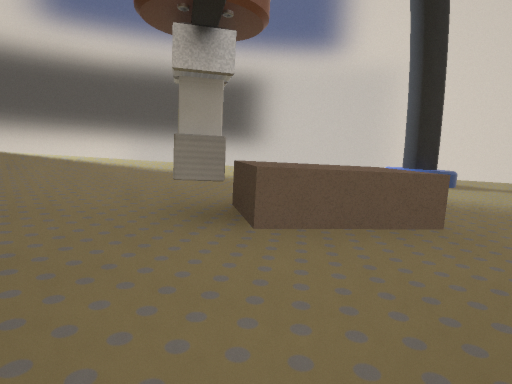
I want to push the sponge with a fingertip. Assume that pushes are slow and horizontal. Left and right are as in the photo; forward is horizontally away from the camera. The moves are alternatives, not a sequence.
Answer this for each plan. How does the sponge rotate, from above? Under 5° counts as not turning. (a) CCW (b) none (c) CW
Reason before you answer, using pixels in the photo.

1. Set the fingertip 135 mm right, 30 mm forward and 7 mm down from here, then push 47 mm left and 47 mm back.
Center of mass: (328, 191)
Path: (433, 198) to (385, 208)
Looking along the push, its line passes 37 mm left of the center of mass.
Pushing on the left turns it clockwise.
Answer: c

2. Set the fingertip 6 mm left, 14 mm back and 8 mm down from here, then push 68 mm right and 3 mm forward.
Center of mass: (328, 191)
Path: (179, 197) to (324, 204)
Looking along the push, its line passes 26 mm right of the center of mass.
Pushing on the right turns it counterclockwise.
Answer: a
